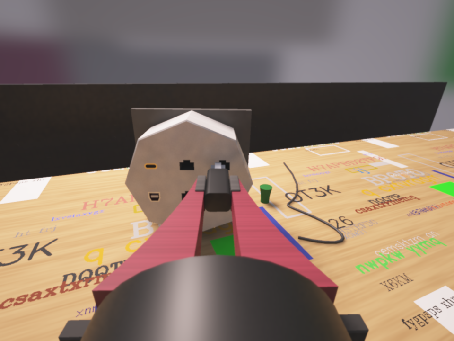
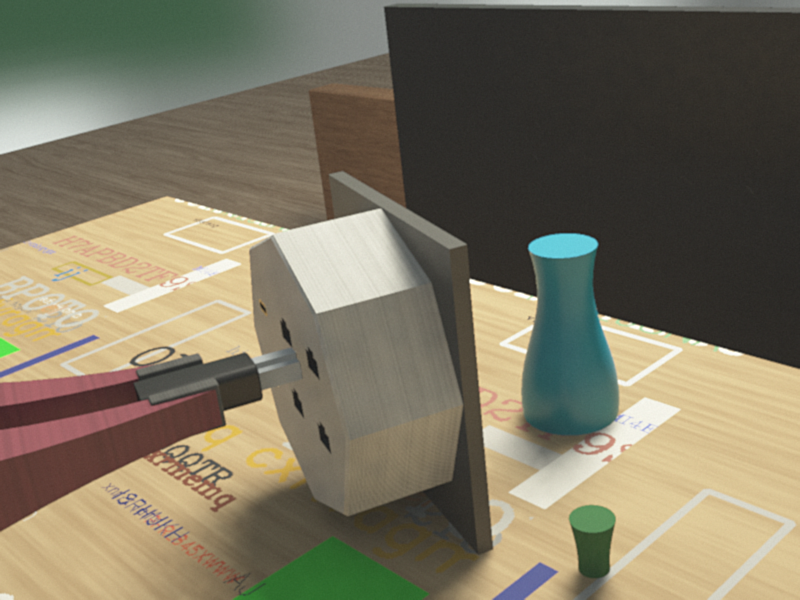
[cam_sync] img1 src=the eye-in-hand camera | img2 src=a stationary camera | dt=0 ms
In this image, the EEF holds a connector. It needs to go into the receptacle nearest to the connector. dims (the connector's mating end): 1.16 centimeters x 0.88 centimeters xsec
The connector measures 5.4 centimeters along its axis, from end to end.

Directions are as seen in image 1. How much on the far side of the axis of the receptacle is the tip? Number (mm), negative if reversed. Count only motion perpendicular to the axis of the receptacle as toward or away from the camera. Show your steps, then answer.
Image 1: tip at (218, 168), receptacle at (222, 166)
Image 2: tip at (296, 363), receptacle at (312, 364)
Let g be the gap along the axis, d the offset away from image 1's camera, and s the offset to the right in image 1
s ≈ -3.9 mm
In image 1 it looks 1.6 mm out along the axis: 0.38 g + 0.92 d + 0.02 s = 1.6
In image 2 it looks 5.4 mm out along the axis: 0.97 g + 0.1 d - 0.21 s = 5.4
Solving: g = 4.7 mm, d = -0.1 mm
So: -0.1
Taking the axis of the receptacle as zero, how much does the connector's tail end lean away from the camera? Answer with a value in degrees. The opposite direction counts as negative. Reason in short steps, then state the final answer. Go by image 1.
Tip at (218, 168)
50 mm back along its center line: (217, 199)
If it were straight, that would be at (217, 199)
The difference has a component of 0.0 px toward the camera
At about 1.35 px/mm, that's 0.0 / 1.35 = 0.0 mm
Its tail end leans asin(0.0 / 50) = 0° that way
So: 0
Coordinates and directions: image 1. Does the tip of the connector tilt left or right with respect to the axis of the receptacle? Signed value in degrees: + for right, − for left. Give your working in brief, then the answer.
Tip at (218, 168)
50 mm back along its center line: (217, 199)
If it were straight, that would be at (217, 199)
The difference has a component of 0.0 px left
At about 1.56 px/mm, that's 0.0 / 1.56 = 0.0 mm
Its tail end leans asin(0.0 / 50) = 0° that way
So: 0
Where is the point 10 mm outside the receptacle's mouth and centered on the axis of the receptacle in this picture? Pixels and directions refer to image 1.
(222, 171)
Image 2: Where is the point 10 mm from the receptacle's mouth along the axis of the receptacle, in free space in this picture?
(285, 372)
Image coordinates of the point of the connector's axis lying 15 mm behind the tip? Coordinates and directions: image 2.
(254, 375)
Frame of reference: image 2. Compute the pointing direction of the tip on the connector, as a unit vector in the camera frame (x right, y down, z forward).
[0.91, -0.25, 0.33]
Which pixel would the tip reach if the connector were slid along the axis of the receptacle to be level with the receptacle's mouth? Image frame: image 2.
(308, 360)
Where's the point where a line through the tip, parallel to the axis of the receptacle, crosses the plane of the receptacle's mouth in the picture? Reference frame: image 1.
(218, 166)
